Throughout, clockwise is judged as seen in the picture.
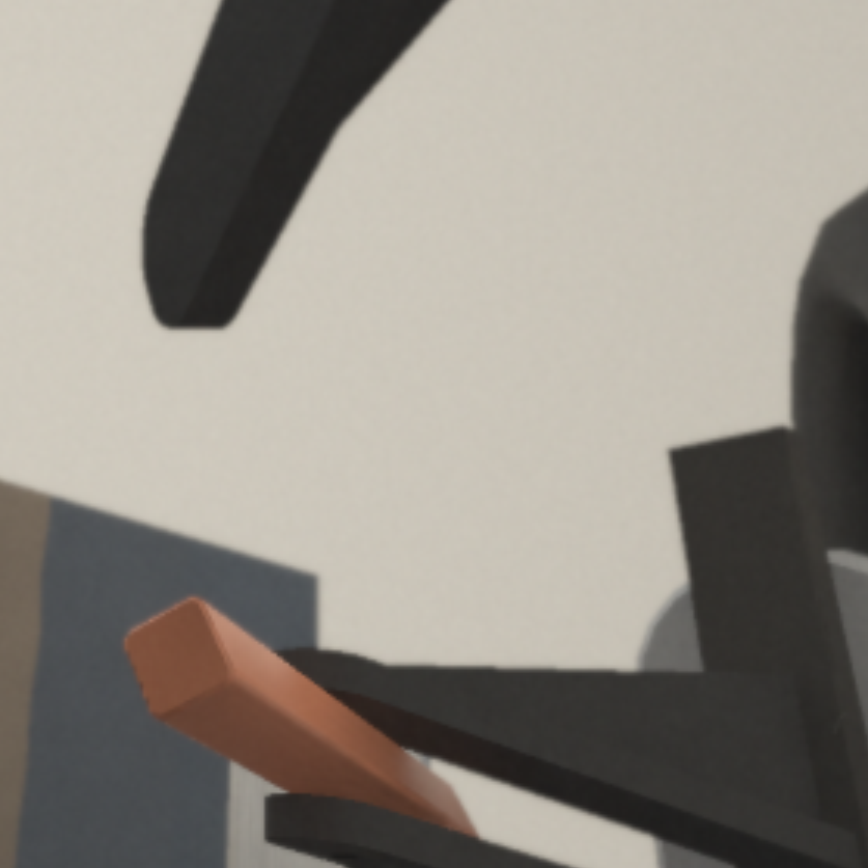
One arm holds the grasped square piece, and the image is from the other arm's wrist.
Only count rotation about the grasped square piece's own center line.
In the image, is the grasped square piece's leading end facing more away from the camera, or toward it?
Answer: toward

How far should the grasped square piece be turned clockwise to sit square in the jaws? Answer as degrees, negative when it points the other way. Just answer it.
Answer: 27.5
